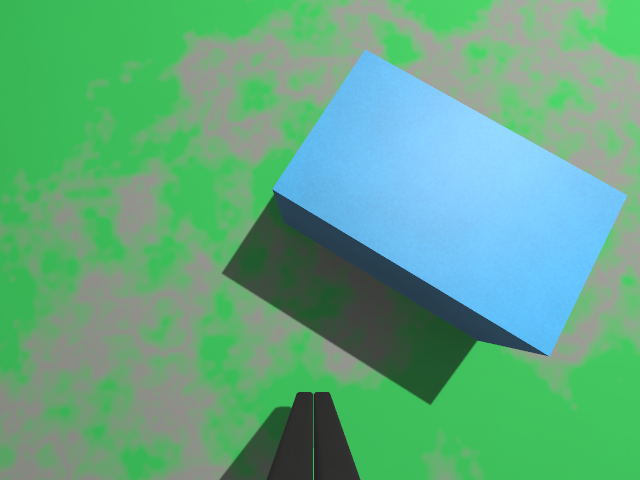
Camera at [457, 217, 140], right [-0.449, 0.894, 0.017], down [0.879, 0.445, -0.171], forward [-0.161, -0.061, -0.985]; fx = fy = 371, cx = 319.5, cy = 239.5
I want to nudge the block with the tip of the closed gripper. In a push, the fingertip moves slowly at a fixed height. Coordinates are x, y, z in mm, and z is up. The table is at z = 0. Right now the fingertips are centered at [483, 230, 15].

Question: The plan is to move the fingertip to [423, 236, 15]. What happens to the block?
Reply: It slides along with almost no turn.

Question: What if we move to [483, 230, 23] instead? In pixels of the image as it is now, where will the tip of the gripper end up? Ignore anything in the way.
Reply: [313, 405]

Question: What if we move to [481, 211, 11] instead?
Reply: [265, 363]

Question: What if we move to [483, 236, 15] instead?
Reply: [328, 406]

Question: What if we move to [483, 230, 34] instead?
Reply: [313, 416]

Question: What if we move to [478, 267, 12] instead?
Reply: [420, 433]
